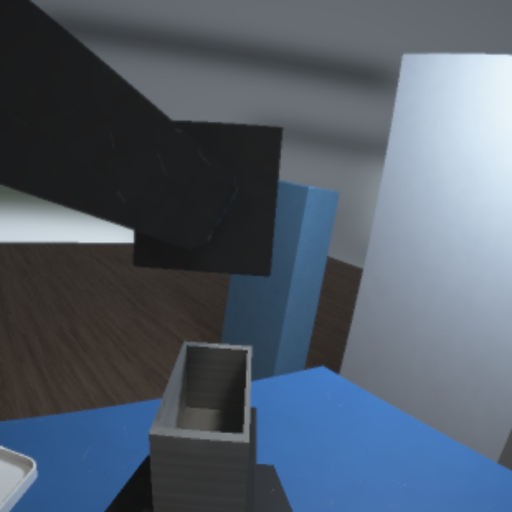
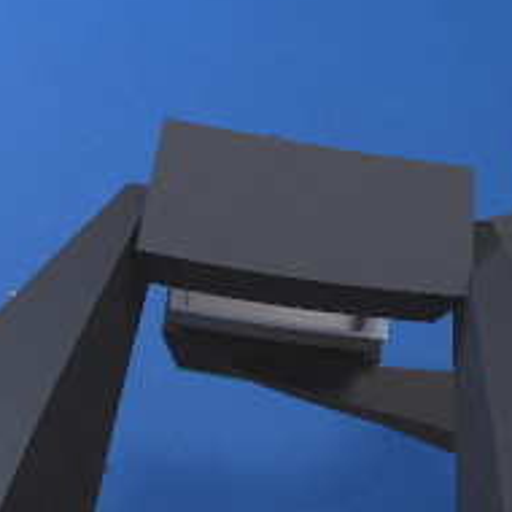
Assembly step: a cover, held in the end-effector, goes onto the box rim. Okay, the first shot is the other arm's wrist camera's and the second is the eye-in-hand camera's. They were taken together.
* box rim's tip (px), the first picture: (209, 382)
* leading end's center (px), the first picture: (214, 244)
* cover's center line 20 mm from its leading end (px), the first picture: (222, 138)
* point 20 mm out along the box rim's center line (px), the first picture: (213, 289)
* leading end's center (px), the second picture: (298, 249)
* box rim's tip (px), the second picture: (283, 285)
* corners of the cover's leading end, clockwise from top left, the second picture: (170, 169), (436, 211), (432, 323), (148, 283)
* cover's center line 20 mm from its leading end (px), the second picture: (313, 212)
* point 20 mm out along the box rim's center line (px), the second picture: (293, 261)
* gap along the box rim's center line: 29 mm
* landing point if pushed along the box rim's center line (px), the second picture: (283, 286)
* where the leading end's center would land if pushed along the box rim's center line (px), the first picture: (208, 382)

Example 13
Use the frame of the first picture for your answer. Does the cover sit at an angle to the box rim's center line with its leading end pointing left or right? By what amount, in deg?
0°

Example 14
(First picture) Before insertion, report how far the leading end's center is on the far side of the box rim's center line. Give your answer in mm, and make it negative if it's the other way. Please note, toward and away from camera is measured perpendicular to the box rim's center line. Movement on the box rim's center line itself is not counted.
0
